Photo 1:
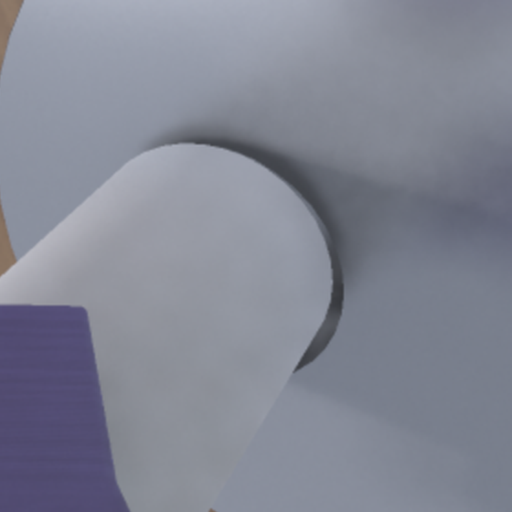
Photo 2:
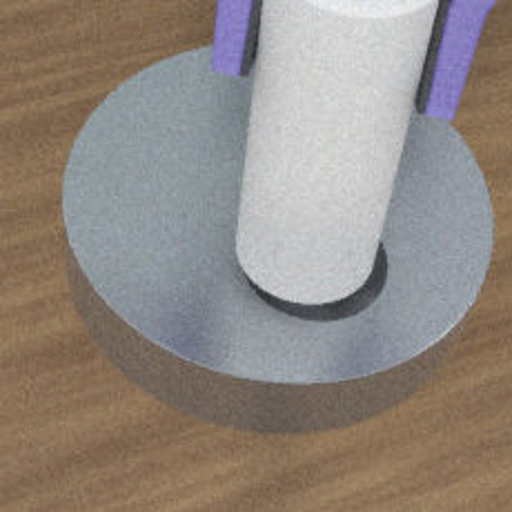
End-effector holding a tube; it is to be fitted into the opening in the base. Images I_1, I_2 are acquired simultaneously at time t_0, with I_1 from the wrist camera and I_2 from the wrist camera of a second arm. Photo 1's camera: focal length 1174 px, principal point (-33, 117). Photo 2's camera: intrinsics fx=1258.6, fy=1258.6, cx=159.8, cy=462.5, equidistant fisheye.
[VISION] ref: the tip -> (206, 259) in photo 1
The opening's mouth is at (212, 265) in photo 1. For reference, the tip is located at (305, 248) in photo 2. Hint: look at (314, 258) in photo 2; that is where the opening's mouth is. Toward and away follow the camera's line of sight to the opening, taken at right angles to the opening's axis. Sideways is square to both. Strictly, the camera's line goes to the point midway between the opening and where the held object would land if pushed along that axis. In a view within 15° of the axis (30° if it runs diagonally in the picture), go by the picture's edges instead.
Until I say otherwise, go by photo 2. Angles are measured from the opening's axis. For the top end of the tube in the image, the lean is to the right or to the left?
left
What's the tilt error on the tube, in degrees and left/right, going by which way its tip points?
2° right
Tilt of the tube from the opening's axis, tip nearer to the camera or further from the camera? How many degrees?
3° nearer
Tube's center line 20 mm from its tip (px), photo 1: (153, 323)
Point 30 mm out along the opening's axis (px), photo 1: (121, 364)
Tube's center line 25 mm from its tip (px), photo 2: (316, 186)
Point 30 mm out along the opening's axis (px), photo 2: (331, 190)
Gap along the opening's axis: 3.6 mm
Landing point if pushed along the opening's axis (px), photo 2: (303, 255)
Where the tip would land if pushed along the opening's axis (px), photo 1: (216, 248)
